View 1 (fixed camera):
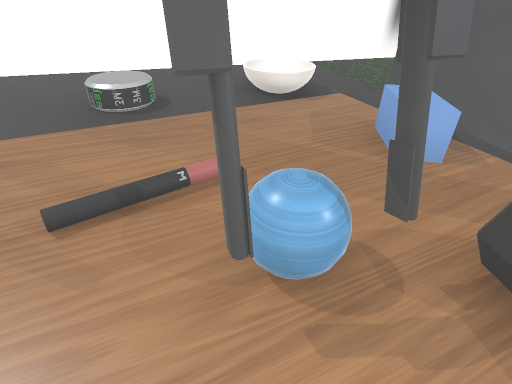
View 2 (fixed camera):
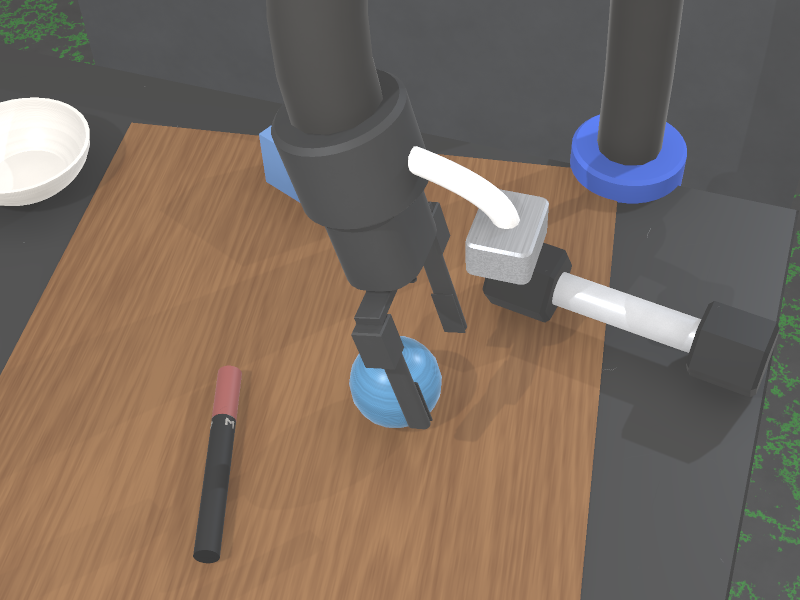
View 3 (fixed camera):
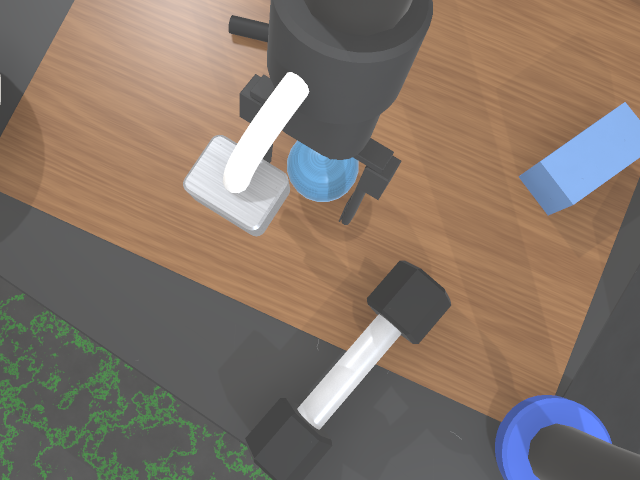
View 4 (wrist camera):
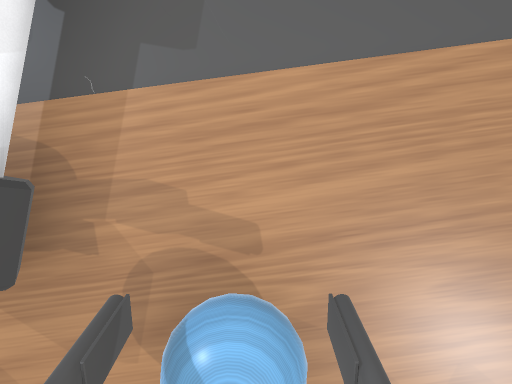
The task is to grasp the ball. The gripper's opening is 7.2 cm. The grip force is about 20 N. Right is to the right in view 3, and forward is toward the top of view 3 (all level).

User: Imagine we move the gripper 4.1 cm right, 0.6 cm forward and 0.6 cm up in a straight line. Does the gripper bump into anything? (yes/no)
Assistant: yes
